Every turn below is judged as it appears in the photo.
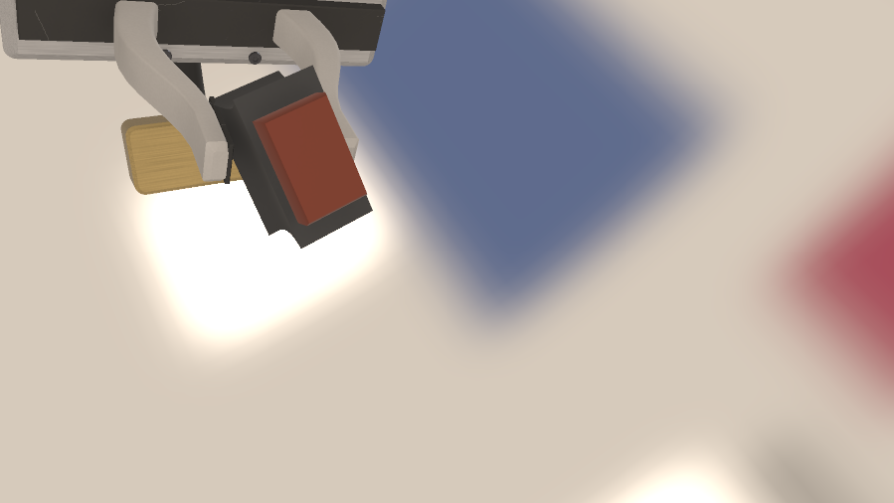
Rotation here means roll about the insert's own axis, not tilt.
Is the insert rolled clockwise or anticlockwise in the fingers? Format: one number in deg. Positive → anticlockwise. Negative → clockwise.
23

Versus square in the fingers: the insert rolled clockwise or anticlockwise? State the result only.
anticlockwise
